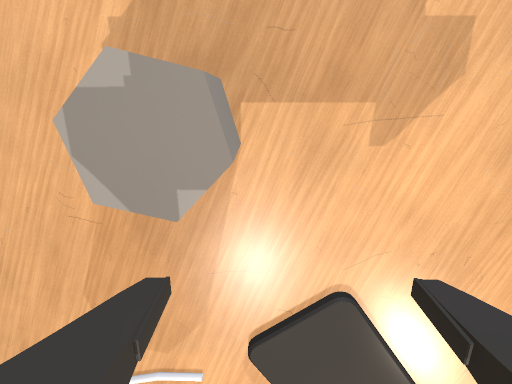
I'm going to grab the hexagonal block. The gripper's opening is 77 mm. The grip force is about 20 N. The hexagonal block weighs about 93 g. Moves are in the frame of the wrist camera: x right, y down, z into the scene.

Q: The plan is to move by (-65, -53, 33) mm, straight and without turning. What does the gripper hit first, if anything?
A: The hexagonal block

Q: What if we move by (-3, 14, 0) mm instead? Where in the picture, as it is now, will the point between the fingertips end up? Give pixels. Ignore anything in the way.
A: (280, 330)

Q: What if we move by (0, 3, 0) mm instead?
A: (290, 293)

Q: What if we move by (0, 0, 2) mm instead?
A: (290, 283)

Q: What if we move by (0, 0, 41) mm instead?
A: (280, 257)

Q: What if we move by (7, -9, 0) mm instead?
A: (313, 256)

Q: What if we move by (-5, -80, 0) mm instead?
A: (275, 37)
